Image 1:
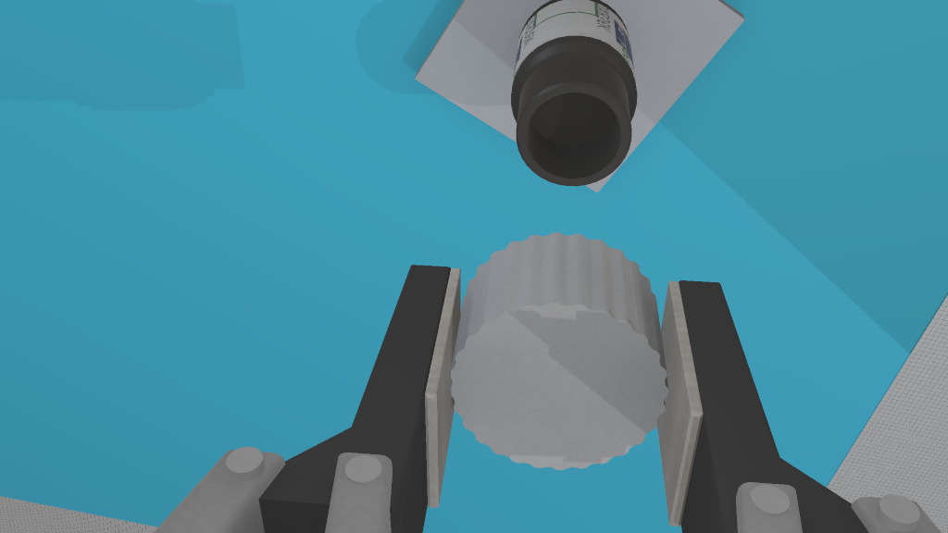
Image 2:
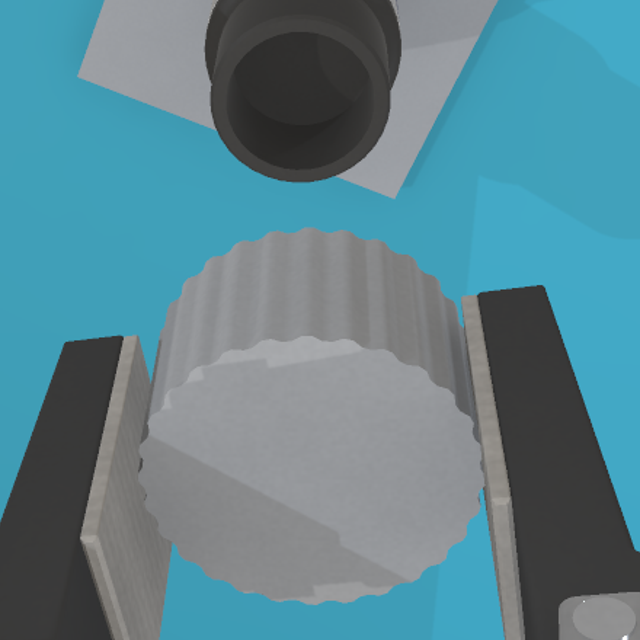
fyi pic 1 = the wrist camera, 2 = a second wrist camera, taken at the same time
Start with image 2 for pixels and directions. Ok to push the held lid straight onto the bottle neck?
No. Shift the held lid 2.8 mm to the left. Then push it straight on.
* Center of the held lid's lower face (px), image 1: [558, 316]
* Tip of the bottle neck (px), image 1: [573, 136]
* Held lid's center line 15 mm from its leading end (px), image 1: [557, 367]
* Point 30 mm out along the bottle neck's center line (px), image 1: [573, 194]
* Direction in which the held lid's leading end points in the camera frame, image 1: [0.09, -0.54, 0.84]
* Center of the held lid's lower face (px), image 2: [311, 361]
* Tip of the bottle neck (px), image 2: [299, 102]
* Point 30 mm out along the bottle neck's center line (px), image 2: [296, 182]
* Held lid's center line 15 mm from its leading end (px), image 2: [310, 441]
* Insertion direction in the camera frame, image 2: [0.09, -0.51, 0.85]
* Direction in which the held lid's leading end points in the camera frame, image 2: [0.09, -0.54, 0.84]
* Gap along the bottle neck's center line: 76.9 mm
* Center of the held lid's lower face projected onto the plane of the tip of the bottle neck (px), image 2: [316, 104]
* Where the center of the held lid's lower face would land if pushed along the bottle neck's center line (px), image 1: [563, 133]
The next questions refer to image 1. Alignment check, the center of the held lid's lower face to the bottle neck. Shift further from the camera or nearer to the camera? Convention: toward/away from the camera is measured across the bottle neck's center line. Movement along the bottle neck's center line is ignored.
Further
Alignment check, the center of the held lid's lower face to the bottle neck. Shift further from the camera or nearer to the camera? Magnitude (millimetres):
0.9 mm further
